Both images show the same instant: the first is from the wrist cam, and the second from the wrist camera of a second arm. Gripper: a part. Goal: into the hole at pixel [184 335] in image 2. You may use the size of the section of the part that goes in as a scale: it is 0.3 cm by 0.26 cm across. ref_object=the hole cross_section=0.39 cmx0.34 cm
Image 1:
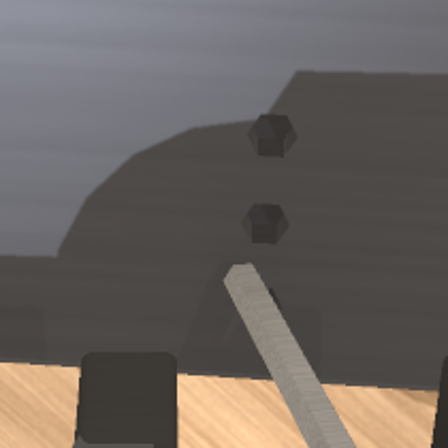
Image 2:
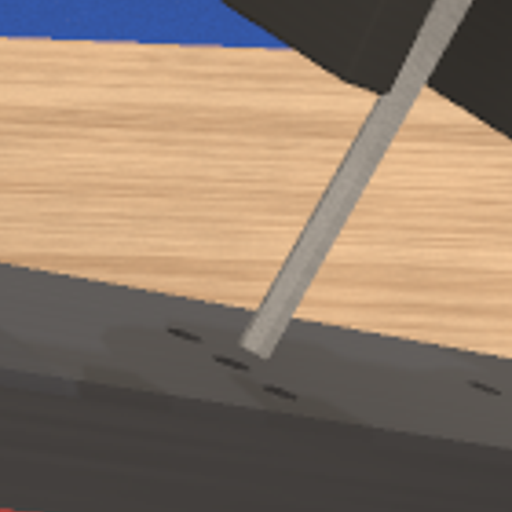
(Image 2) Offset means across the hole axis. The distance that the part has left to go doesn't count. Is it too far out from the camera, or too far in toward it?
Too far in toward the camera, 9.4 mm.

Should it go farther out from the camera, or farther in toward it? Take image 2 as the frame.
Farther out from the camera, 9.4 mm.

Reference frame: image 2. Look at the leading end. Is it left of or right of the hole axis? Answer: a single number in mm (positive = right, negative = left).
6.1

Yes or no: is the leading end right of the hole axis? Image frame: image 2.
yes

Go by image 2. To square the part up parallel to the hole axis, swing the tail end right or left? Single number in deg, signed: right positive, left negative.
-11.0

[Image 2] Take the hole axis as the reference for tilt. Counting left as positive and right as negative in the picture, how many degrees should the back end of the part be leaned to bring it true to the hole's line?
11.0°

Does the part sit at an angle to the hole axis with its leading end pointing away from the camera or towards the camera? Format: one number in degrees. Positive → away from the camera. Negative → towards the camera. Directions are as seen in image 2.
-10.4

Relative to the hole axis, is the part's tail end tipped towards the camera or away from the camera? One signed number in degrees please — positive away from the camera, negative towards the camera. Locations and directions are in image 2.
10.4
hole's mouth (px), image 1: [272, 135]
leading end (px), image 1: [241, 278]
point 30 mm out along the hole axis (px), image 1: [269, 323]
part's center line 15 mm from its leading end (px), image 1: [292, 373]
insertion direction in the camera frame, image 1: [0.06, -0.52, 0.85]
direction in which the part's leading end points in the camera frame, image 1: [-0.20, -0.51, 0.83]
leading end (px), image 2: [251, 352]
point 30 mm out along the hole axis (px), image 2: [293, 12]
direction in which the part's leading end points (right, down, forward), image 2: [-0.50, 0.86, 0.09]
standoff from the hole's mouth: 2.2 mm
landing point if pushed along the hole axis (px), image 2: [243, 376]
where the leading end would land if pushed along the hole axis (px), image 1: [241, 266]

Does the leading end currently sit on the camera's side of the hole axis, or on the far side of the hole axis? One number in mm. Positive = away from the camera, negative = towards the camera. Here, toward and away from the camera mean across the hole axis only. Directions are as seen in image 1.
11.0

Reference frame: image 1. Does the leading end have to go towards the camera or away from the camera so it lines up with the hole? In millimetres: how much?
11.0 mm towards
